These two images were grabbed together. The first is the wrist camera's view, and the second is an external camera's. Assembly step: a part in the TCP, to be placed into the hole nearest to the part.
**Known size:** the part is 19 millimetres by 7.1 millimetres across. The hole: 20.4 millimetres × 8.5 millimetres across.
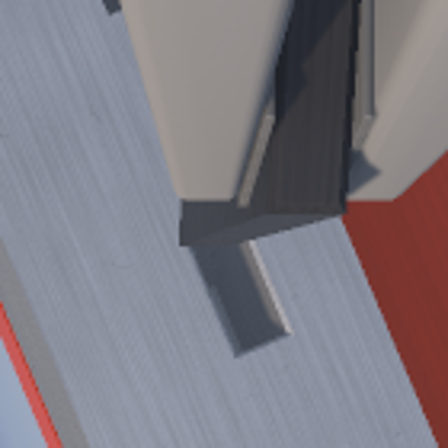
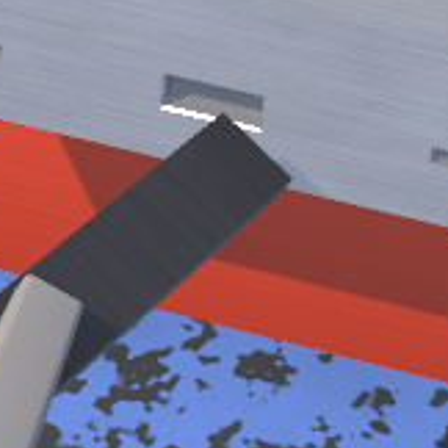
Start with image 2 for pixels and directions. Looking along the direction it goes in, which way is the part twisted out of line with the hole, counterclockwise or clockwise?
It's twisted 23° clockwise out of line.

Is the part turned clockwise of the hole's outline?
Yes.

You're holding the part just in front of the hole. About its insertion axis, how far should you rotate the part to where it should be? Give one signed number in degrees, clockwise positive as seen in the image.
-23°

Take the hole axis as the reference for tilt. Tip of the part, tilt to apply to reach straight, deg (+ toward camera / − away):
3°

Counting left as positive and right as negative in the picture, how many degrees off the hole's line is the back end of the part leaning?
20°

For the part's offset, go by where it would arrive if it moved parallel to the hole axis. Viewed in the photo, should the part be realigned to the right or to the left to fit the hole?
Left

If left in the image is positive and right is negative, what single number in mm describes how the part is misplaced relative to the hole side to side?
-11.1 mm

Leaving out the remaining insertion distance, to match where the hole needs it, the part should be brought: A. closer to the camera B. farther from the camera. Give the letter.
B

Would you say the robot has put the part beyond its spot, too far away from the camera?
No
